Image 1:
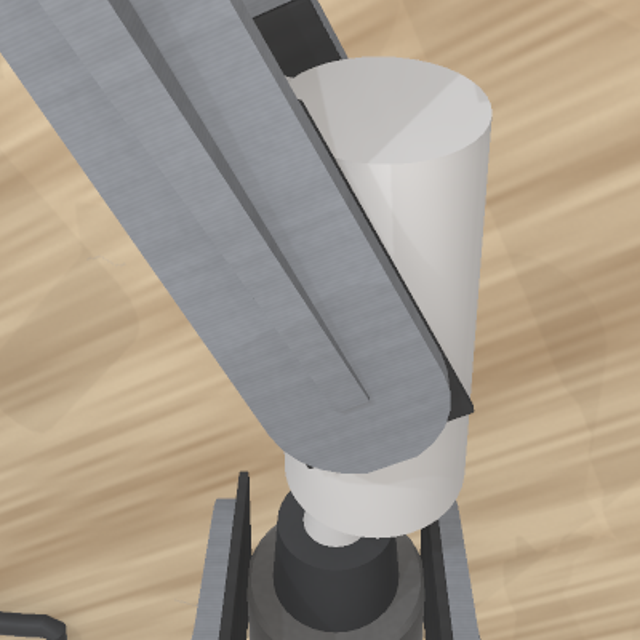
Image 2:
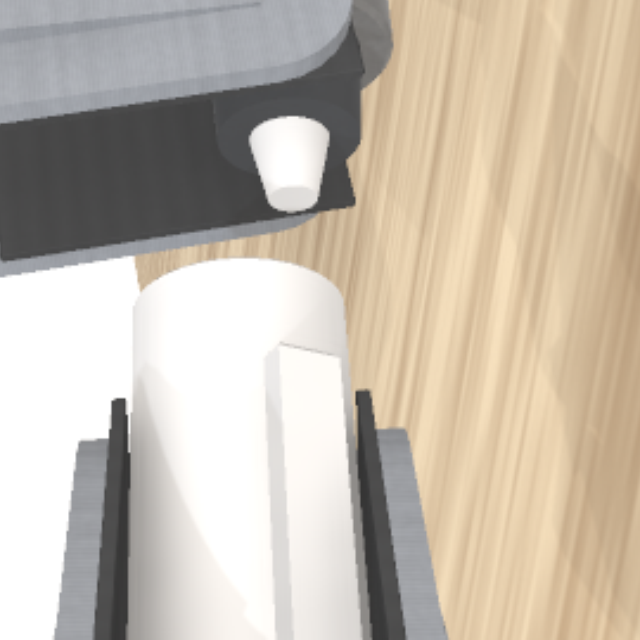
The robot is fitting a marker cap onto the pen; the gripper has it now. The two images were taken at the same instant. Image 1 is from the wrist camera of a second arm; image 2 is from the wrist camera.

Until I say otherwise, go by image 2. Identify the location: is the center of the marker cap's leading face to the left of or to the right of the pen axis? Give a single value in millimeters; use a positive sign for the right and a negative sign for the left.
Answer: -5.3
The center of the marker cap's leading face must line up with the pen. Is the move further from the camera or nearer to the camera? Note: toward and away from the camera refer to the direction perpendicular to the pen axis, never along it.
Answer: Nearer
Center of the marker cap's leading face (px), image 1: [374, 463]
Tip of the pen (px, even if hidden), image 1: [336, 480]
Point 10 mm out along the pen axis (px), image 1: [336, 413]
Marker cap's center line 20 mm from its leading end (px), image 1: [377, 311]
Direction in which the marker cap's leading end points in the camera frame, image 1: [0.00, 0.89, 0.46]
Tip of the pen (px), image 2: [293, 198]
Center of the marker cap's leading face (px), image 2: [238, 308]
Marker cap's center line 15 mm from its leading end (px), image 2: [244, 482]
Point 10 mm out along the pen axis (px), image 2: [299, 303]
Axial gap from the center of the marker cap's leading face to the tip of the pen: 8.2 mm
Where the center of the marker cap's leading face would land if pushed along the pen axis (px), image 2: [235, 223]
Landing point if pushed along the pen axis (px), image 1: [373, 519]
